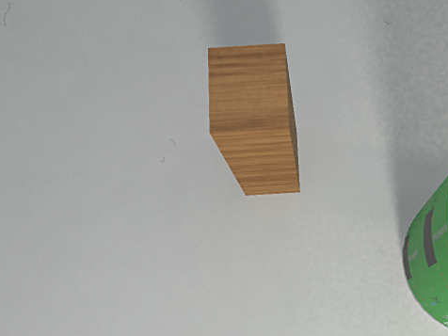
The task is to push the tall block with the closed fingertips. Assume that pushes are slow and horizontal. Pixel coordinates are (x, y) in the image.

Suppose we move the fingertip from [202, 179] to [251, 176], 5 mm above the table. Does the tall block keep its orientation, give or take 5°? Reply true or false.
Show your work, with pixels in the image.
In the image, it goes mostly right.
The center of mass is at [261, 132]. Projected to the push's height, it's at [270, 161].
The push's line passes below the center of mass.
Pushing right, below the center of mass, turns it counterclockwise.
Answer: false
